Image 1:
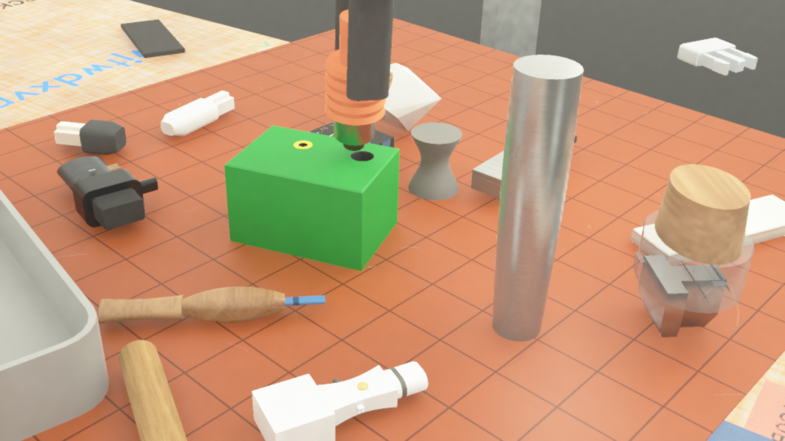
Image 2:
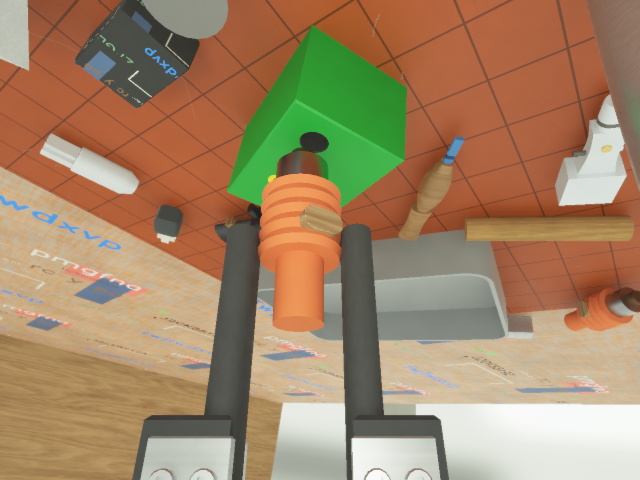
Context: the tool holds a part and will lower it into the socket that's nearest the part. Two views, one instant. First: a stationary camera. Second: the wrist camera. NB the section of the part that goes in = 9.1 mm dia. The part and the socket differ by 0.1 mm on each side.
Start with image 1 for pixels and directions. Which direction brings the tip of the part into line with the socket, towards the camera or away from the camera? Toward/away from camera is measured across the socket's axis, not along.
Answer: Towards
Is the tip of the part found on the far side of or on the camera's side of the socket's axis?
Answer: Far side
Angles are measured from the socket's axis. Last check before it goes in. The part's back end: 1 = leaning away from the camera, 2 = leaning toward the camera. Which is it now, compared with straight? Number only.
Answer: 2
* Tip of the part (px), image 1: (353, 145)
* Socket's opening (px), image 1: (362, 156)
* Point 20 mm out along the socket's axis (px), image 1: (362, 112)
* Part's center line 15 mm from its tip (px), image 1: (354, 114)
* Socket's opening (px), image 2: (314, 142)
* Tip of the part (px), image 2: (302, 156)
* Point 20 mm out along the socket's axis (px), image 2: (305, 190)
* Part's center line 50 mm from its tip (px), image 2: (299, 294)
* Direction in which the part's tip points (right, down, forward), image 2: [0.00, -0.87, 0.49]
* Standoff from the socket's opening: 3.6 mm
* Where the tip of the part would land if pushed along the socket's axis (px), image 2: (304, 148)
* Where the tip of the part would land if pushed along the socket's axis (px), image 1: (353, 153)
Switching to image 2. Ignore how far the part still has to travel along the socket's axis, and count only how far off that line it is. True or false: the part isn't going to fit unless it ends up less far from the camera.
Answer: True
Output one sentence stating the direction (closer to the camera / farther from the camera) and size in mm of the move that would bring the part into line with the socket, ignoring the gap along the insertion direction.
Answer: Move it 3.6 mm closer to the camera.
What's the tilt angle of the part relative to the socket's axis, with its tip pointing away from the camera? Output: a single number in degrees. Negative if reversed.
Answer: 1
